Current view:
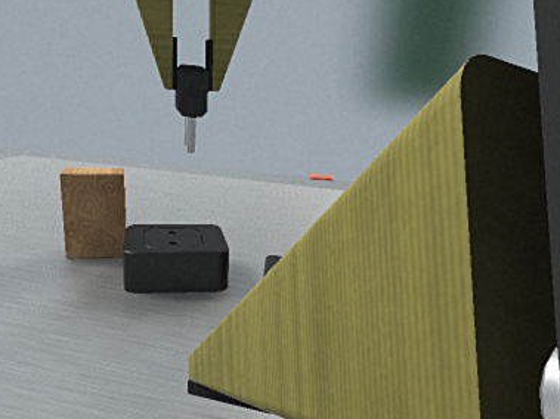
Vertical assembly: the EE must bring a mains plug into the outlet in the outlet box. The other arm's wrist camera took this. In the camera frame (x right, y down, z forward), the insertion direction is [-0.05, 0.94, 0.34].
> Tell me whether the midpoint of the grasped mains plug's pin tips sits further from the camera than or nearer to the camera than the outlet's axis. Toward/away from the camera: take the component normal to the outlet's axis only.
further
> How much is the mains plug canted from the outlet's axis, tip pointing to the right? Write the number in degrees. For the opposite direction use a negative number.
-1
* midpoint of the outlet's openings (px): (172, 237)
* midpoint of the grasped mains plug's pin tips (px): (189, 149)
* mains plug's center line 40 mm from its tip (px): (191, 65)
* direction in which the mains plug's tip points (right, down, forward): [-0.08, 0.93, 0.36]
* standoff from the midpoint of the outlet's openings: 43 mm
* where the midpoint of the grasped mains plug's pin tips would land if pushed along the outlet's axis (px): (189, 230)
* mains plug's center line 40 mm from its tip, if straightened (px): (189, 65)
